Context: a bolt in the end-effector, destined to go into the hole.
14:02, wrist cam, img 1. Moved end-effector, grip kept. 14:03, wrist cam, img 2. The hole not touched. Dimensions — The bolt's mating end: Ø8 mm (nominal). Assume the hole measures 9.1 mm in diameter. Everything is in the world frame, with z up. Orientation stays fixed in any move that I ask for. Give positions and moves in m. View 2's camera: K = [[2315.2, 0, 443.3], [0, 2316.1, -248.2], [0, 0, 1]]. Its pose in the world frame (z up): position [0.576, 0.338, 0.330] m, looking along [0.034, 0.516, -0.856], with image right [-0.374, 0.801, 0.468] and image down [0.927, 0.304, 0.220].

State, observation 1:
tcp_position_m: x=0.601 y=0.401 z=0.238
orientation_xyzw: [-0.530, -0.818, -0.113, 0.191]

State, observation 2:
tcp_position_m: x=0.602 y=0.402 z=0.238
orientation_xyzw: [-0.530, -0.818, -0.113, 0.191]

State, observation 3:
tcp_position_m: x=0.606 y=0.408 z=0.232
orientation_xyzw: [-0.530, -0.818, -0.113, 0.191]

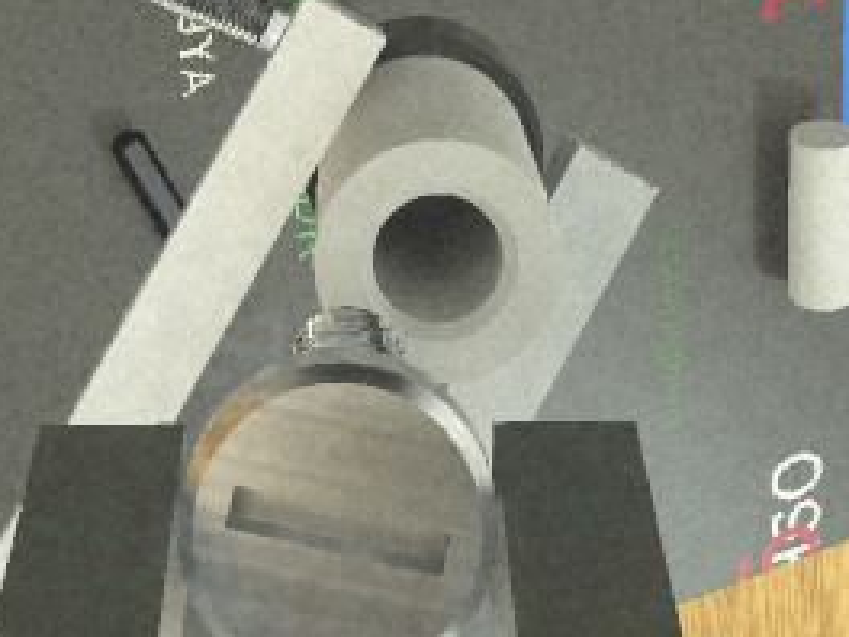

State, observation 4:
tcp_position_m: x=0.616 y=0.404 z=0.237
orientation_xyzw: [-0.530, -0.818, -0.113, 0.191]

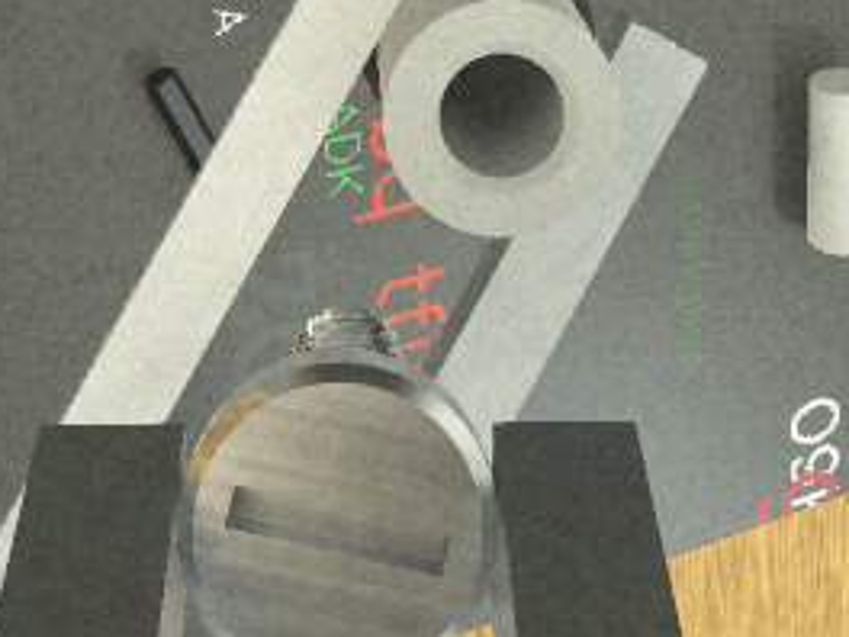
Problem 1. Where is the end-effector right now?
x=0.616 y=0.404 z=0.237
